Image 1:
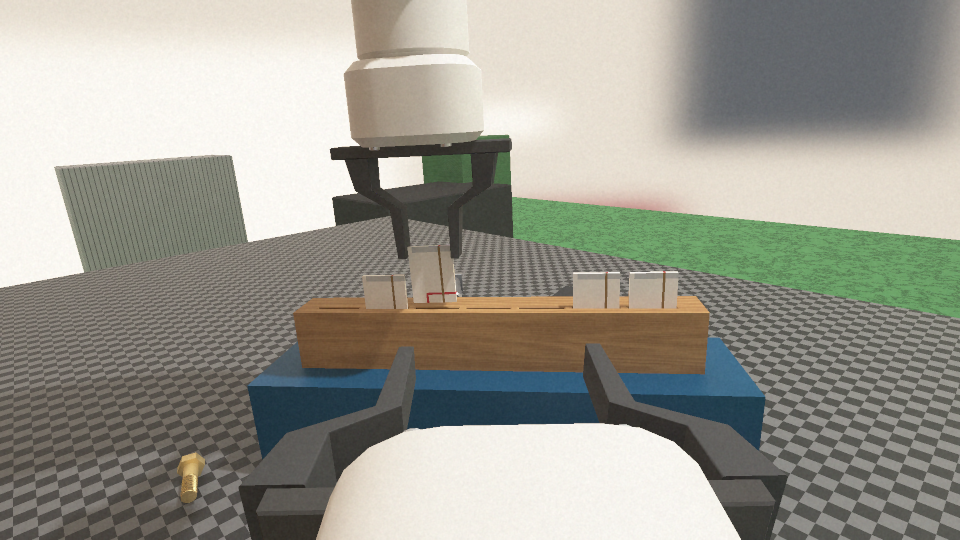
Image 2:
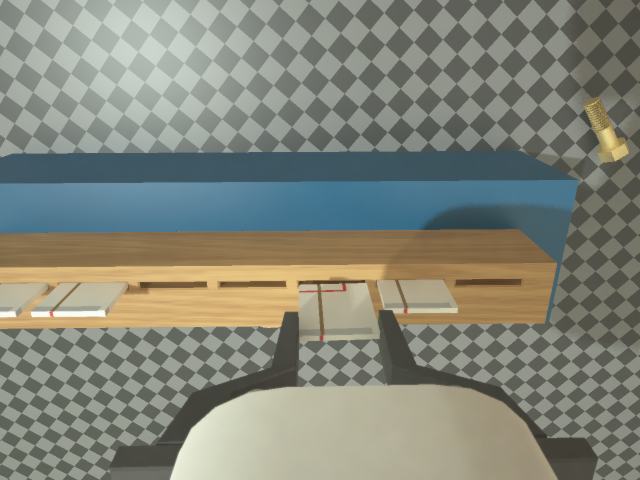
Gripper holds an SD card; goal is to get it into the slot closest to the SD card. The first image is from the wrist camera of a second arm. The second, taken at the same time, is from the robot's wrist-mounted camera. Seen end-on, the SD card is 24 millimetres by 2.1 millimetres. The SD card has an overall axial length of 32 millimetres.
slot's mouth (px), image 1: x=436, y=307
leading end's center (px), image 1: x=435, y=302
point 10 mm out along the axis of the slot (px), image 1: x=435, y=290
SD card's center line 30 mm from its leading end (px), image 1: x=429, y=249
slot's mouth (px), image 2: x=331, y=284
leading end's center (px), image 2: x=332, y=286
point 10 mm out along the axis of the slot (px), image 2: x=332, y=297
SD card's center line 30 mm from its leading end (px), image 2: x=339, y=333
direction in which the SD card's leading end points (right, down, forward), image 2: [-0.04, -0.38, 0.92]
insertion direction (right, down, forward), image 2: [-0.01, -0.38, 0.93]
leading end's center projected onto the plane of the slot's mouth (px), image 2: x=332, y=281
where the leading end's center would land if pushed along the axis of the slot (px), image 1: x=435, y=308
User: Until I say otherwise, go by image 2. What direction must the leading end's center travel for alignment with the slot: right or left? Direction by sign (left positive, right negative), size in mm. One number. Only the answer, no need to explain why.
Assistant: 0.4
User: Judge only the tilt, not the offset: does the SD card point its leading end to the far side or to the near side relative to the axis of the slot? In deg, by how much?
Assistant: 0°
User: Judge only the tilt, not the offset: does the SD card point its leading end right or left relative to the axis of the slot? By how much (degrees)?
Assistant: left, 1°
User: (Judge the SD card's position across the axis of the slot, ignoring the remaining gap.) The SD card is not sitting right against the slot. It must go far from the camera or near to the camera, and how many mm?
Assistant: Far from the camera, by 1.1 mm.
